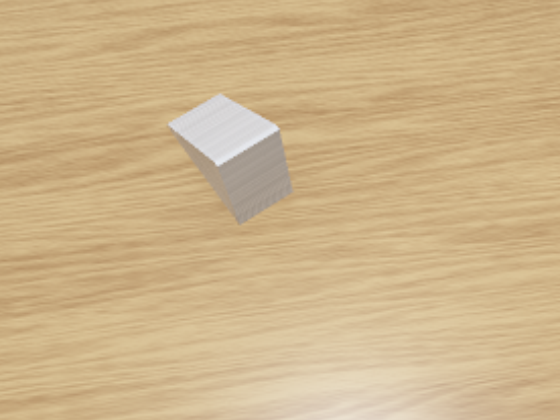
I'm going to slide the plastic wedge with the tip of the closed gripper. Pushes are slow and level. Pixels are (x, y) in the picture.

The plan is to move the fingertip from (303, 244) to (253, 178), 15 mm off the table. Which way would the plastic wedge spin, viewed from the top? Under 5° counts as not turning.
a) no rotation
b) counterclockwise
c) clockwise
a
